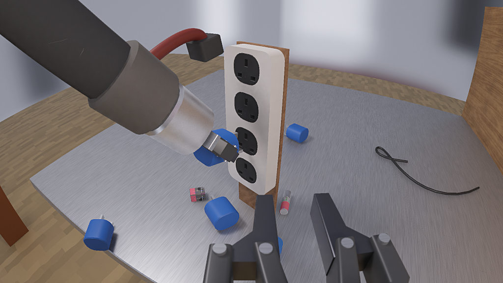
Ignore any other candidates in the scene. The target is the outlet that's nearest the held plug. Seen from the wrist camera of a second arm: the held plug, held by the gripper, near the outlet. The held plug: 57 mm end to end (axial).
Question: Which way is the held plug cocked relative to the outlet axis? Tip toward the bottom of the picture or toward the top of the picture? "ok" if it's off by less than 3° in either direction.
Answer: Down
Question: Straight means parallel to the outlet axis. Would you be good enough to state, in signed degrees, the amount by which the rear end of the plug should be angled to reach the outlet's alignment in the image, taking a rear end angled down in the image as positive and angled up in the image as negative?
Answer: +7°
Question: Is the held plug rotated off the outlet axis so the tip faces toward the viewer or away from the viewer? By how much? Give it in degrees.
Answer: 6° away
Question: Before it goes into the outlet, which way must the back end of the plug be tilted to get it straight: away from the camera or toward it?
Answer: The back end must be tilted 6° away from the camera.
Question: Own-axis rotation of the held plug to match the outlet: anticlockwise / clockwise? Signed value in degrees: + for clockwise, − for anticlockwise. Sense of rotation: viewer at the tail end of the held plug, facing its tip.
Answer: 0
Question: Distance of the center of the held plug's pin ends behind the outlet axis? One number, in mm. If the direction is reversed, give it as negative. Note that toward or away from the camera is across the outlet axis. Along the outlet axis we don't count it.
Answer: 4.9
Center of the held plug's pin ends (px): (236, 140)
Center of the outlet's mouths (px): (245, 141)
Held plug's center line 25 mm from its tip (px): (222, 144)
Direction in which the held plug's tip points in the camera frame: [0.69, -0.21, 0.69]
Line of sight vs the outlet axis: 53°
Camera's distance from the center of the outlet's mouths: 33.4 cm
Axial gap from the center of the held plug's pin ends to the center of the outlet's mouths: 9.4 mm
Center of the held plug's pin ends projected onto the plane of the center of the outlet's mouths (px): (241, 137)
